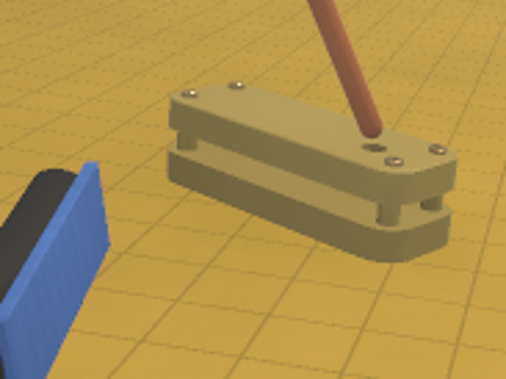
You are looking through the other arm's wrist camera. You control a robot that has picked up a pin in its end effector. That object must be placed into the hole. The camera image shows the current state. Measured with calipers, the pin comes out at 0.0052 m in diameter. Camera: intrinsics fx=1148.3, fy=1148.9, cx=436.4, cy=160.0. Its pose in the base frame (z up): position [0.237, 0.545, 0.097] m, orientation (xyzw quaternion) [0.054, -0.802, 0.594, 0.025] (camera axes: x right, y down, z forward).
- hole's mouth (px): (373, 147)
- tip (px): (375, 137)
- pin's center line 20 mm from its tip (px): (341, 54)
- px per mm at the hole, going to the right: 4.5
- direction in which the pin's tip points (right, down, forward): [0.34, 0.88, 0.34]
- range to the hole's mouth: 25.5 cm
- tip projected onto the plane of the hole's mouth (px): (374, 151)
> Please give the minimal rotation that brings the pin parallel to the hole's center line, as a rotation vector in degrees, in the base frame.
[6, -26, 0]
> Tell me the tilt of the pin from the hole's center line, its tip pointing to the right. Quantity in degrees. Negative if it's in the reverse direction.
25.9
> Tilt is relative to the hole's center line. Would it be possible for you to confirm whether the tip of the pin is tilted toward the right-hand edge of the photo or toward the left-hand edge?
It is tilted toward the right-hand edge.
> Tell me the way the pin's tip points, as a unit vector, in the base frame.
[-0.43, -0.09, -0.90]
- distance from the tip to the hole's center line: 2.6 mm
